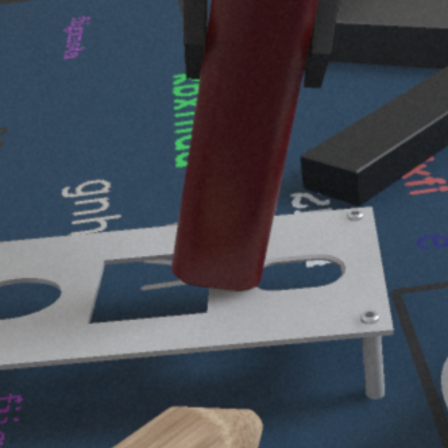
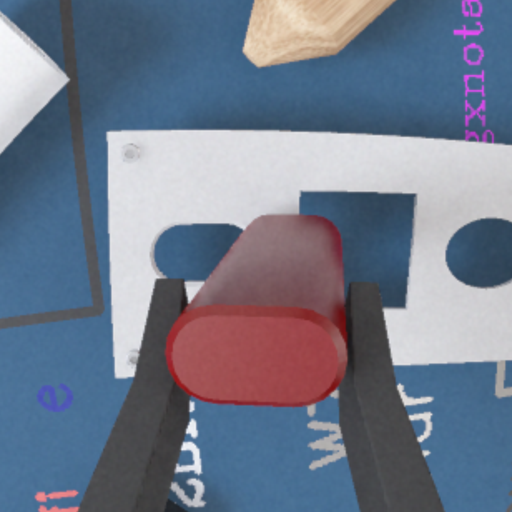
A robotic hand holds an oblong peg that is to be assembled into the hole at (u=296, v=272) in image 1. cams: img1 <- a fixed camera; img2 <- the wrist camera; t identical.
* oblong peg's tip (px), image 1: (215, 276)
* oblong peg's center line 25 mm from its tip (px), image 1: (229, 199)
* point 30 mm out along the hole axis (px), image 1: (285, 178)
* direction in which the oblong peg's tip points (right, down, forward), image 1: [-0.17, 0.85, 0.50]
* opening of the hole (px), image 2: (204, 253)
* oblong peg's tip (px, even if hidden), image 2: (292, 242)
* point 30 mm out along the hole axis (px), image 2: (218, 284)
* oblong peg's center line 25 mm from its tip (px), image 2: (285, 262)
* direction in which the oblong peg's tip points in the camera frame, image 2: [0.10, -0.35, 0.93]
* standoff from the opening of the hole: 3.3 mm
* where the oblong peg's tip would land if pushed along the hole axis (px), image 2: (289, 239)
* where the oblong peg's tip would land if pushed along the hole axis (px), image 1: (217, 286)

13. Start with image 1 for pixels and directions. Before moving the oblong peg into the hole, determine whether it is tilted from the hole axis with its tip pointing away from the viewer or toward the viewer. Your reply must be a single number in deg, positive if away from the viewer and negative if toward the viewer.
2.6

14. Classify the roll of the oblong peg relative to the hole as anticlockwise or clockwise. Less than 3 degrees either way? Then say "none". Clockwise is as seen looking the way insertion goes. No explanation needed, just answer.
none

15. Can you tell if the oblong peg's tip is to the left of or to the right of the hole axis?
left

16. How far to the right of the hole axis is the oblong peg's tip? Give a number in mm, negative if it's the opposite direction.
-22.4

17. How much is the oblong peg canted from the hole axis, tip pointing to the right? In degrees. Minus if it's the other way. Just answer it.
-15.9

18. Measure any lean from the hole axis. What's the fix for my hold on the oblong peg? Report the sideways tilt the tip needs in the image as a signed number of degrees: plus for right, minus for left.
15.9°
